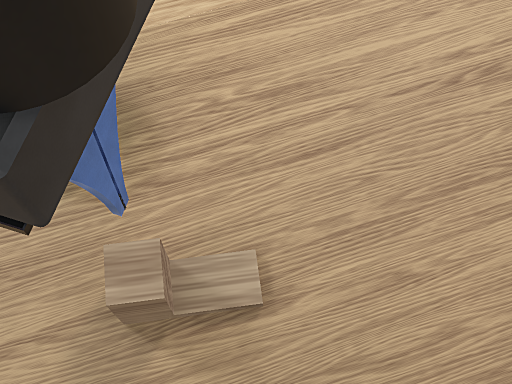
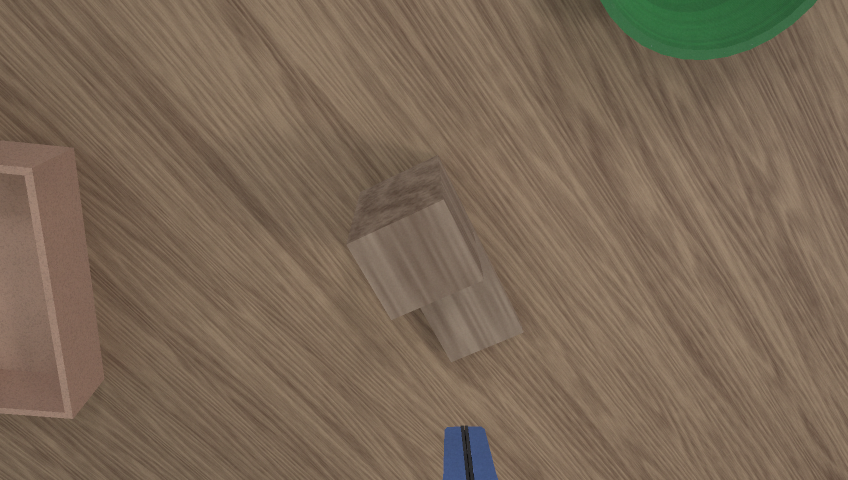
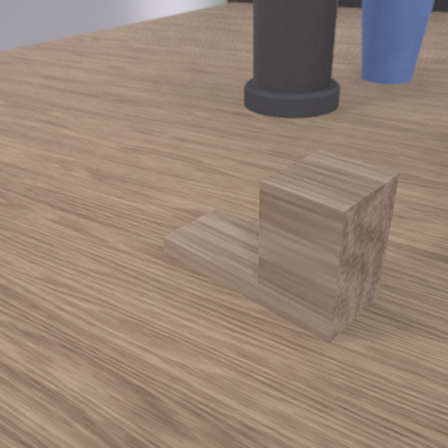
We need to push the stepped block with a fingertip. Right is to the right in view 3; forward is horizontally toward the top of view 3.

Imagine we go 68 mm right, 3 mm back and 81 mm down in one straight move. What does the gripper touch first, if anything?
Nothing
